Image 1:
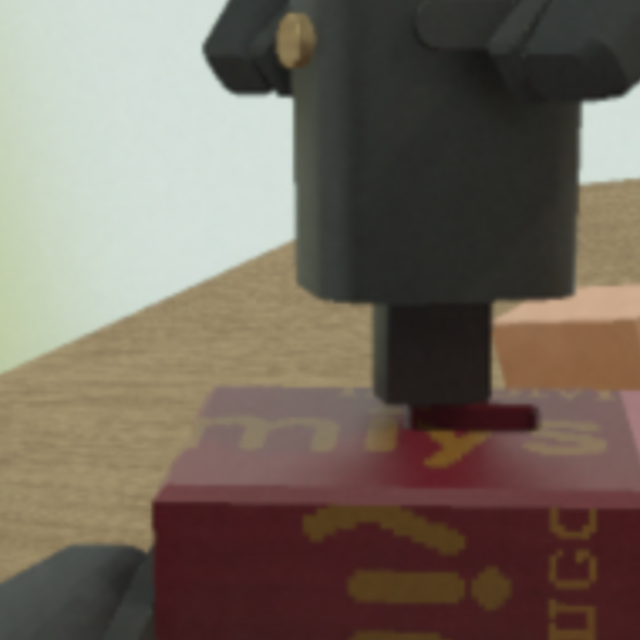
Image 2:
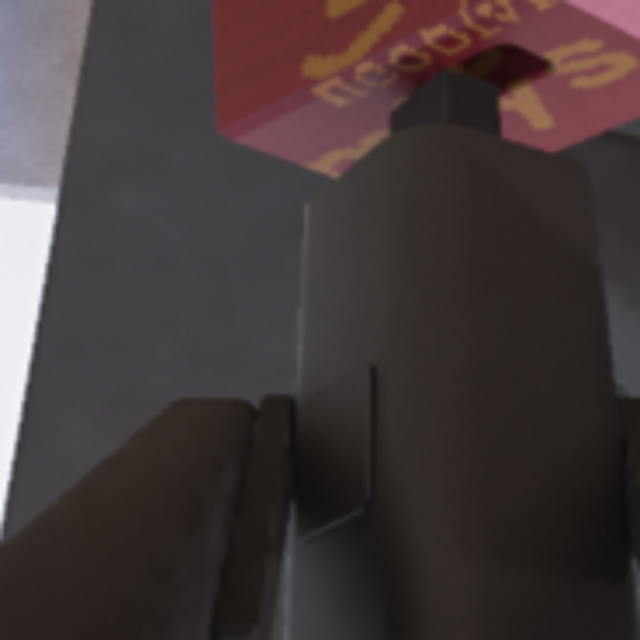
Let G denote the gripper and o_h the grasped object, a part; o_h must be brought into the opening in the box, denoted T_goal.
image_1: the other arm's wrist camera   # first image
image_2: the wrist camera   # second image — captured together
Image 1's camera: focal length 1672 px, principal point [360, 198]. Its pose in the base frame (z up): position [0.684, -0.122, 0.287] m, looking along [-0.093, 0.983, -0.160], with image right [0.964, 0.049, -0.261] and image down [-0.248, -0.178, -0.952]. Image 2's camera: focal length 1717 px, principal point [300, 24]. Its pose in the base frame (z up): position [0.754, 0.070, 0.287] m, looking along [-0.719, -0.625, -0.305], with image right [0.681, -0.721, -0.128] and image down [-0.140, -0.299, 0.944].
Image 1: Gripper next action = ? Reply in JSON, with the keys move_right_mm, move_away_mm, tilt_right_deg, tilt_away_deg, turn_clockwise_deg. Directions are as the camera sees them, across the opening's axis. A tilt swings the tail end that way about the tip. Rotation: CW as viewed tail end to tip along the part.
{"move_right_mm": 2.8, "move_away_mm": -1.2, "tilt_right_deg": 0, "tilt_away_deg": -6, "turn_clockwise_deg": 16}
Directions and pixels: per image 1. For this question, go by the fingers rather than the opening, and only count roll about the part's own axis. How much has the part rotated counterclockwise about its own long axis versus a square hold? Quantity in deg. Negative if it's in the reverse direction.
-32
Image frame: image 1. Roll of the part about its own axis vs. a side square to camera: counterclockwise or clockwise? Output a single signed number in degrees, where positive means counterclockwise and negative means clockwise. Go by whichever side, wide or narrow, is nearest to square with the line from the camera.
15
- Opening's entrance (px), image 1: [472, 417]
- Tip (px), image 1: [431, 398]
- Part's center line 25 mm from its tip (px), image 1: [434, 28]
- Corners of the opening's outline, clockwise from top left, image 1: [411, 403], [534, 405], [537, 431], [408, 429]
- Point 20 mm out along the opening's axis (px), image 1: [473, 121]
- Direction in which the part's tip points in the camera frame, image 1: [-0.01, 1.00, 0.07]
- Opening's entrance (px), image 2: [483, 77]
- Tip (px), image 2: [443, 99]
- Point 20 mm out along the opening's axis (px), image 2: [515, 361]
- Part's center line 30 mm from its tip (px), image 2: [455, 535]
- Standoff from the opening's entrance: 1 mm
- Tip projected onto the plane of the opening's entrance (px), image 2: [442, 87]
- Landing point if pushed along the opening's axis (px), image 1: [431, 411]
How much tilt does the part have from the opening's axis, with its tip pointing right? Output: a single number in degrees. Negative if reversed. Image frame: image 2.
3
